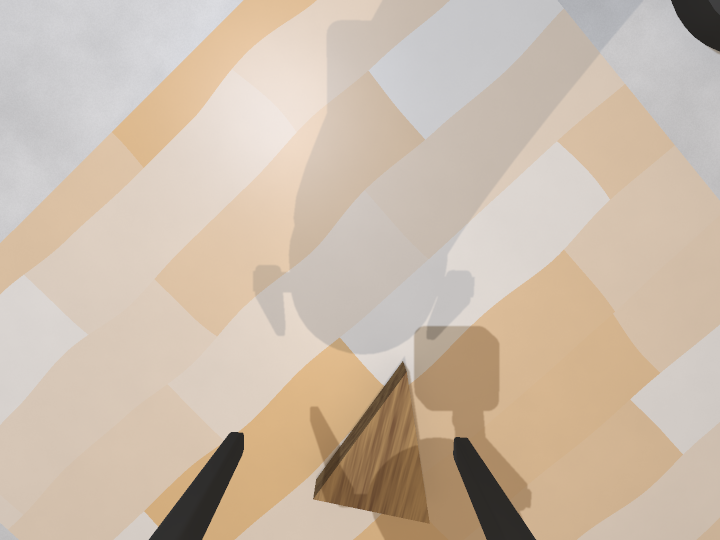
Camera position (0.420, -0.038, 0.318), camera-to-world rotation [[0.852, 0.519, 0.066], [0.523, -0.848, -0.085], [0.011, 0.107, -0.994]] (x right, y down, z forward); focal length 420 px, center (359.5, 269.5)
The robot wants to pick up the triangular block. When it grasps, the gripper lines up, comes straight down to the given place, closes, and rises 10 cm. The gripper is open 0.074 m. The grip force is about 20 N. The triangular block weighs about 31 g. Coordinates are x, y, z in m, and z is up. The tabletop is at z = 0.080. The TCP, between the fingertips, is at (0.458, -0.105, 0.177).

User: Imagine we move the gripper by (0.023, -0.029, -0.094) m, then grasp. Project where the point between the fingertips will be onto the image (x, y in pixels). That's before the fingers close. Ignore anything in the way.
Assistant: (358, 420)

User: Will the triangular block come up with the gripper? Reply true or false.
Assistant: true
